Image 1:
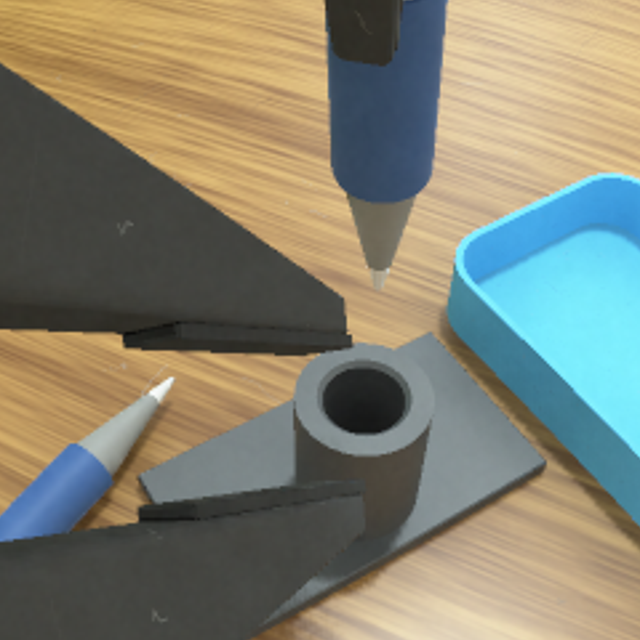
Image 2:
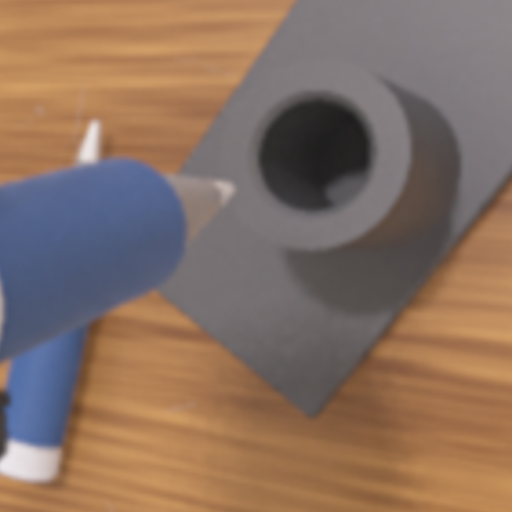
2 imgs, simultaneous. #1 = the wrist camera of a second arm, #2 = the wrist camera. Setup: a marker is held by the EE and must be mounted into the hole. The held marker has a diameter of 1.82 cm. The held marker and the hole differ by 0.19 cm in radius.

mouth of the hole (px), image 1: (364, 396)
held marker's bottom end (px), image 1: (378, 286)
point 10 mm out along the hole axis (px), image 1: (366, 373)
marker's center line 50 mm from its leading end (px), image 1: (383, 126)
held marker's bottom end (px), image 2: (228, 189)
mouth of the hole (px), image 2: (310, 154)
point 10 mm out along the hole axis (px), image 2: (294, 151)
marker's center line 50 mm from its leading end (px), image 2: (85, 240)
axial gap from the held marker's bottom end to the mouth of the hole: 52.6 mm
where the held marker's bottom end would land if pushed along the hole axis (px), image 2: (329, 202)
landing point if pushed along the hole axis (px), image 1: (365, 428)

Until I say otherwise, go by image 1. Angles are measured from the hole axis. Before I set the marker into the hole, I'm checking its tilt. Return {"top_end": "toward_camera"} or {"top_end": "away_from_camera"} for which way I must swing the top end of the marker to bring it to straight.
{"top_end": "away_from_camera"}

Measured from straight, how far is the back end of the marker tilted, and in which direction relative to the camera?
10°, toward the camera

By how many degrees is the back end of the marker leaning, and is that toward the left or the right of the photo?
2°, toward the left.

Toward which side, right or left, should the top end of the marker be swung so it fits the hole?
right

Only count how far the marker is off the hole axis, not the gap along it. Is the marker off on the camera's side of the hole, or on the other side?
the camera's side

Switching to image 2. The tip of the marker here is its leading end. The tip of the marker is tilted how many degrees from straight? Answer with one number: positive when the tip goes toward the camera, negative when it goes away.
-3°

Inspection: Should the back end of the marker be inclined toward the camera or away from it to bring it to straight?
The back end should be inclined 3° away from the camera.

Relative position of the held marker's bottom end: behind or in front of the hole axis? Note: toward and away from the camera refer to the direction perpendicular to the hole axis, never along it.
in front

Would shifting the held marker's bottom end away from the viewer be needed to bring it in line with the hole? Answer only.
yes
